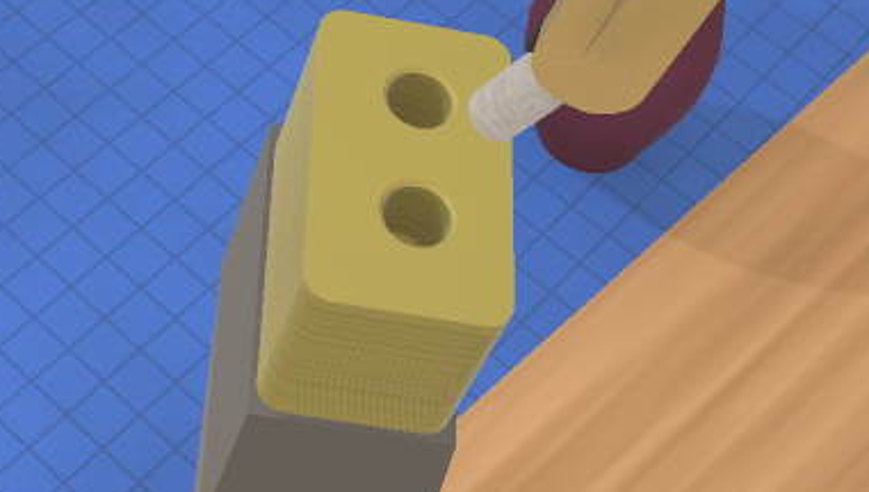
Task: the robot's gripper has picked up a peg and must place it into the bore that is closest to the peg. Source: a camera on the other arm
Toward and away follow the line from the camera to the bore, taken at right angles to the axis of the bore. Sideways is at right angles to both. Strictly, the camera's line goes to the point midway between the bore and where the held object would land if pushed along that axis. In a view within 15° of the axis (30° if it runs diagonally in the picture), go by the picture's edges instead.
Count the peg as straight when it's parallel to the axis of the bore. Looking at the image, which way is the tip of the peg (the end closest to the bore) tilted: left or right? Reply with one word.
left
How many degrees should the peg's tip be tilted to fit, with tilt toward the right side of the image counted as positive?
18°
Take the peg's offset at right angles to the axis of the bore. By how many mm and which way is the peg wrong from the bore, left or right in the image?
2.6 mm right
